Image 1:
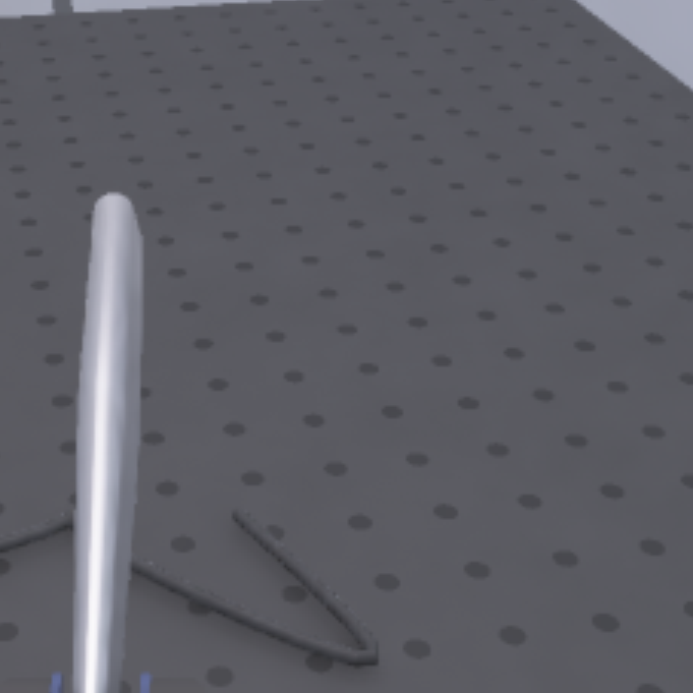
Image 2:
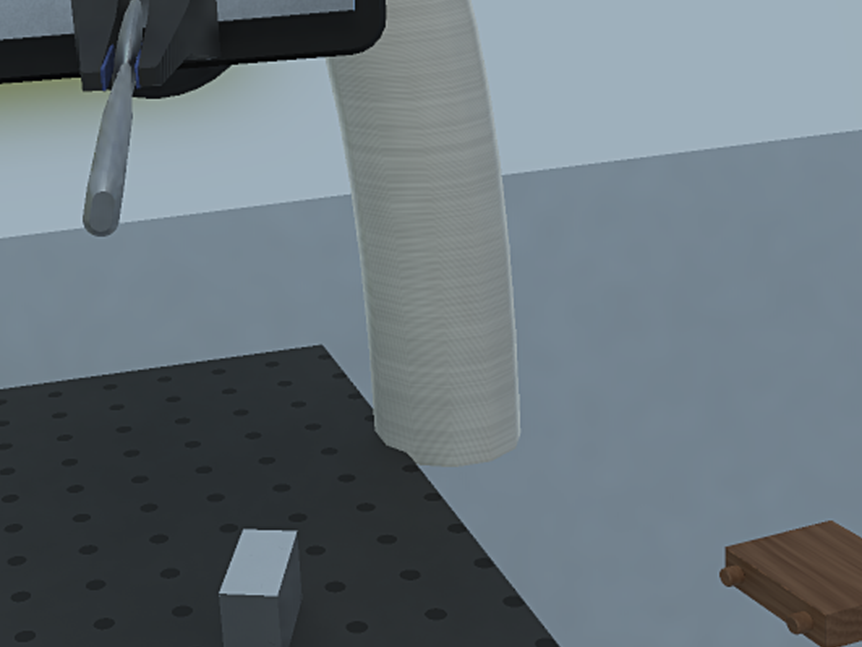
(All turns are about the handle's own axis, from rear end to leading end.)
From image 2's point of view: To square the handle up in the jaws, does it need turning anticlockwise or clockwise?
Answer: Anticlockwise
